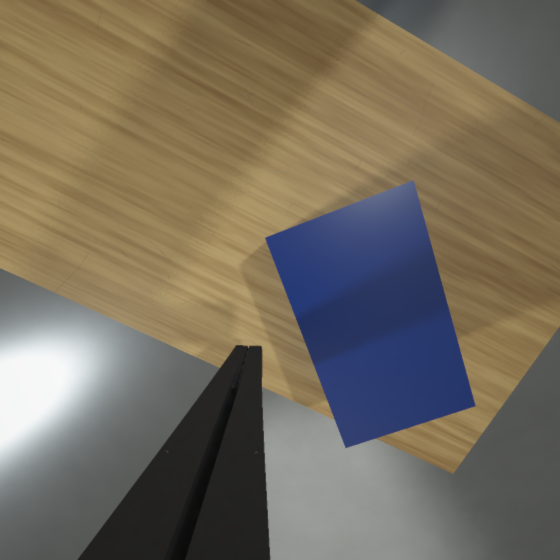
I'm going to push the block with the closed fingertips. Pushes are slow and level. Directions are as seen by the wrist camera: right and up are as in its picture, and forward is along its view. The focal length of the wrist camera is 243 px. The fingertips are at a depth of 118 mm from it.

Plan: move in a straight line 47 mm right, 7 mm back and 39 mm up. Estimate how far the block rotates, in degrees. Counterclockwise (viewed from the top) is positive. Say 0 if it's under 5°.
-31

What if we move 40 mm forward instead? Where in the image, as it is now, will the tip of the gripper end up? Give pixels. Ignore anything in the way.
[256, 340]

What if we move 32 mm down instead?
[248, 426]

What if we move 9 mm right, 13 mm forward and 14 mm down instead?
[268, 378]
